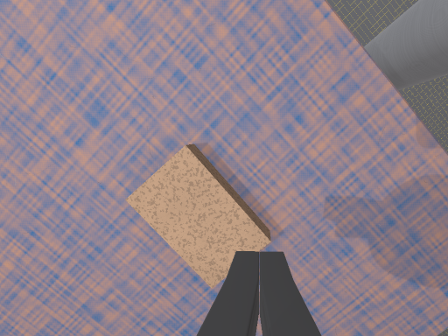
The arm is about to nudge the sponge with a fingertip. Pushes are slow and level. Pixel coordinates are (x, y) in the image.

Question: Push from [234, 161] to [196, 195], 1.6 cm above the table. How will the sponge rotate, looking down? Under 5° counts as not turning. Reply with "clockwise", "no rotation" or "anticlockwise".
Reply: anticlockwise
